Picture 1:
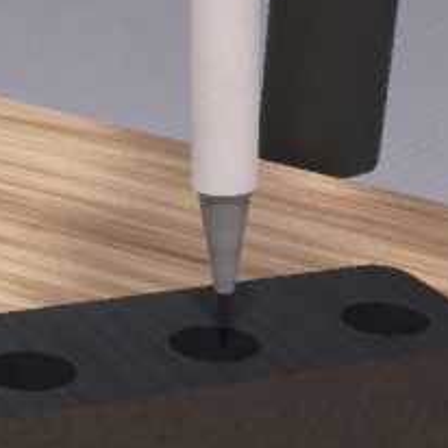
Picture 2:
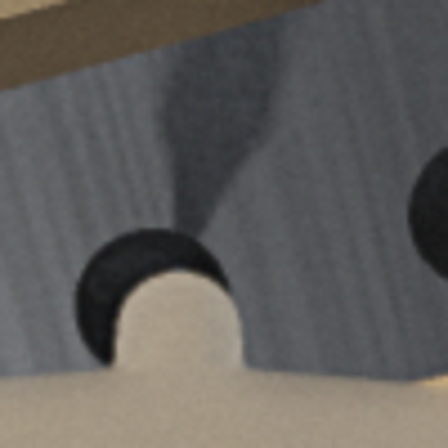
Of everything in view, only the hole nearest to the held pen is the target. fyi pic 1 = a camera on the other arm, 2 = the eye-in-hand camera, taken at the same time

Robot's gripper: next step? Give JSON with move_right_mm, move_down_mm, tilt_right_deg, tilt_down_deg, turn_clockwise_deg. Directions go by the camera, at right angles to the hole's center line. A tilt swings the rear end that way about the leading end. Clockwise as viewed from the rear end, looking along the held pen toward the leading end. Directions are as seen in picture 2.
{"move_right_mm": -2.1, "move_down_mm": 3.2, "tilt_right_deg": 5, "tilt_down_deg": 0, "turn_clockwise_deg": 0}

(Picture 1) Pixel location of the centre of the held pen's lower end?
[224, 323]

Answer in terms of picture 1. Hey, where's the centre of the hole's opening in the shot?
[214, 343]

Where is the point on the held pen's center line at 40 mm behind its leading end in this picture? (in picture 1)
[224, 47]

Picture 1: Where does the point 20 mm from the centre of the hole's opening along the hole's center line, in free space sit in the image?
[226, 210]

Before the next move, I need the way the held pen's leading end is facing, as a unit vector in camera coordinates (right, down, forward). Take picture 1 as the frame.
[0.04, 0.88, 0.48]

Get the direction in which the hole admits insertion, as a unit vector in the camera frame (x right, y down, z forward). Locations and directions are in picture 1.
[-0.04, 0.88, 0.47]

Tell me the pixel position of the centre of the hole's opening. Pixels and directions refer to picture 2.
[152, 305]

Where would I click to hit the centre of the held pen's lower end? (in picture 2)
[179, 272]

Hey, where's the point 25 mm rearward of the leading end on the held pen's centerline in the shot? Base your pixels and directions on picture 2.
[179, 345]

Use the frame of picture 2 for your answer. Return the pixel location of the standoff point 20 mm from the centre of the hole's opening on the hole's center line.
[171, 365]

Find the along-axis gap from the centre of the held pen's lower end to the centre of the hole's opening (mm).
1.7 mm

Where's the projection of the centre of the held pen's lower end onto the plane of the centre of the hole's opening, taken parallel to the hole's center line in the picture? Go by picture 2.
[177, 267]

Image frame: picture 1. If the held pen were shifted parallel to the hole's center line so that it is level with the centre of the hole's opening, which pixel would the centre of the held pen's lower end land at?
[223, 334]

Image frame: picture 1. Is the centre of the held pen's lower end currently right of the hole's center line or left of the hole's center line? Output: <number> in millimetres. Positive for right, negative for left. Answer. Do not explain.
+1.1
